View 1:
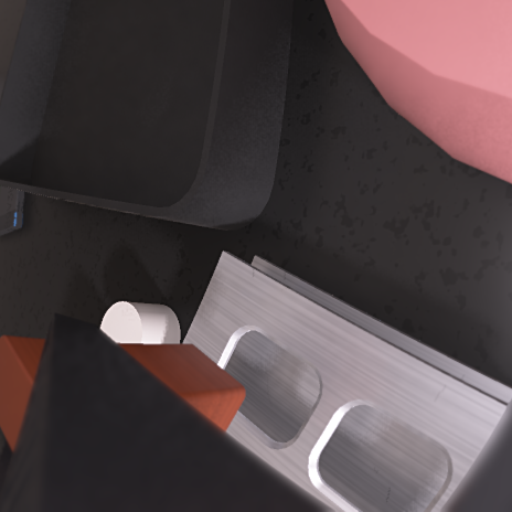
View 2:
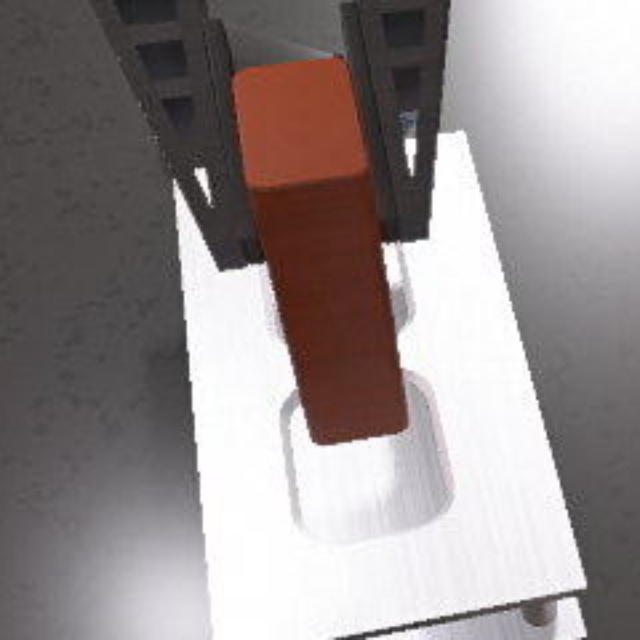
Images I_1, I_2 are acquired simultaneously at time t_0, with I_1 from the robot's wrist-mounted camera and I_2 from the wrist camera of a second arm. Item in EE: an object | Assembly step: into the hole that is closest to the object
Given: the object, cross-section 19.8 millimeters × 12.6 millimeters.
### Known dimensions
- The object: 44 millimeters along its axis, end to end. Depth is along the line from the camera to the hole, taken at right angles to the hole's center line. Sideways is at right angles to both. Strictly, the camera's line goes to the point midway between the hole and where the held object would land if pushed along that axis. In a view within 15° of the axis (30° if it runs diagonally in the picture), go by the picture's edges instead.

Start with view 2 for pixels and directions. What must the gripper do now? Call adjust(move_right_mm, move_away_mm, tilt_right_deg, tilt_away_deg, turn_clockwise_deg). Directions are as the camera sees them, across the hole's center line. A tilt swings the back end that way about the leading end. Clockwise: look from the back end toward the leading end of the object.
adjust(0.0, 1.8, 0, 0, 0)
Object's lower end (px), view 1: (205, 389)
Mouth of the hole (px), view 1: (262, 386)
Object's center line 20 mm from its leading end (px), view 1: (128, 394)
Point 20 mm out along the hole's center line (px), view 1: (201, 394)
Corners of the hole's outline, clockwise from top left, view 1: (242, 322), (326, 379), (282, 453), (208, 390)
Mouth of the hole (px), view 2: (365, 452)
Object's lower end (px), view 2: (351, 382)
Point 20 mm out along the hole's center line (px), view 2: (347, 359)
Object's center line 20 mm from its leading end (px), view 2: (330, 274)
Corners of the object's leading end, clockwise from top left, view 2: (294, 333), (389, 318), (412, 433), (311, 451)
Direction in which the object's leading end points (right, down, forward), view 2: [-0.03, 0.61, 0.79]
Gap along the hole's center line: 17 mm
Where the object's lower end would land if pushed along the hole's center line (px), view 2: (367, 462)
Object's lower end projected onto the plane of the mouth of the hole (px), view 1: (257, 382)
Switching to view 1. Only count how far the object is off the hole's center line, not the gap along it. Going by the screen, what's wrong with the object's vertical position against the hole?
It's high
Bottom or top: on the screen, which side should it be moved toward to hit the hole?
bottom
